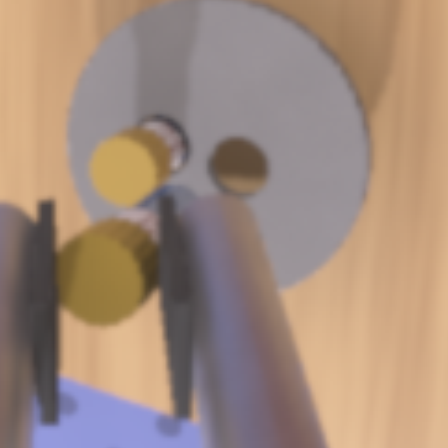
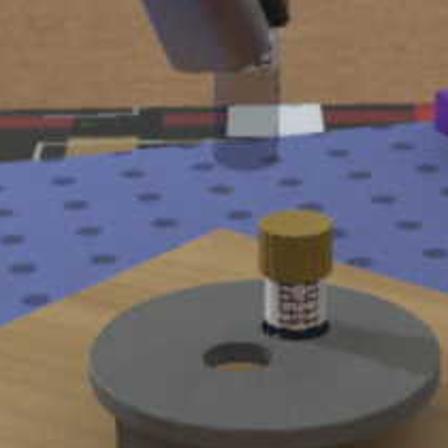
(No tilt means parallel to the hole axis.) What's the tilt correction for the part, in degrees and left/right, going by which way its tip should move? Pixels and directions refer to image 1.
1.8° right
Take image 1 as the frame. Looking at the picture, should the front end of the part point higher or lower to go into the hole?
higher
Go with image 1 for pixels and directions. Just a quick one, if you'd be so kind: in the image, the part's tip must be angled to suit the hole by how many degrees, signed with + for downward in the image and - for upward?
-3.0°
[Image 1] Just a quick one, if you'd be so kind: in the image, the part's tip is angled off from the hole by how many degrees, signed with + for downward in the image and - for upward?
+3.0°
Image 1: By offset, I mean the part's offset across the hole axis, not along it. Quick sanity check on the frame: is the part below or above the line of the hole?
Above
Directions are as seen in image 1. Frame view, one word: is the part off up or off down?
up
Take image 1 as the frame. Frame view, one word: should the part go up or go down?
down
